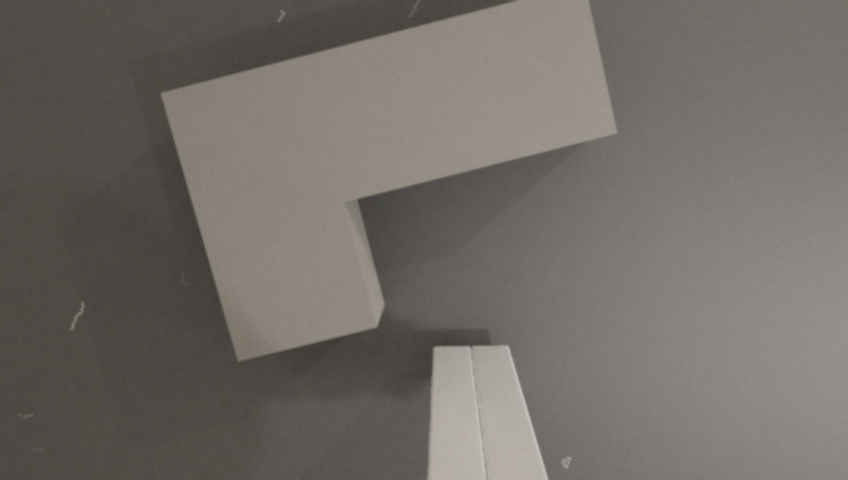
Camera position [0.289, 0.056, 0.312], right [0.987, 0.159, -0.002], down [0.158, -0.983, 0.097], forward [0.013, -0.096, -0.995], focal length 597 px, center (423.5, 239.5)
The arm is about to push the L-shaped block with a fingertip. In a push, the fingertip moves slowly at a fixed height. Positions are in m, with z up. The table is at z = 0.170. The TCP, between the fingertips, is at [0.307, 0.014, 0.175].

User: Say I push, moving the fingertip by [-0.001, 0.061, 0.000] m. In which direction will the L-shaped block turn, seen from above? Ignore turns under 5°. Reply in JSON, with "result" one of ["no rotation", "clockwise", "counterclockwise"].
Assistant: {"result": "counterclockwise"}

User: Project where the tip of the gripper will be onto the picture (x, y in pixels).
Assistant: [510, 109]

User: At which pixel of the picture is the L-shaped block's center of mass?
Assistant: [370, 156]

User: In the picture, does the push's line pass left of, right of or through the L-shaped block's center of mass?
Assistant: Right of it

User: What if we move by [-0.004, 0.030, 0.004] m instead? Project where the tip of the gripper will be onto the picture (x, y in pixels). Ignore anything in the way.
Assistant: [477, 241]

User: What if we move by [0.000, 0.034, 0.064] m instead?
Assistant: [554, 260]

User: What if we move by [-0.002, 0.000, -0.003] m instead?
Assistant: [462, 361]
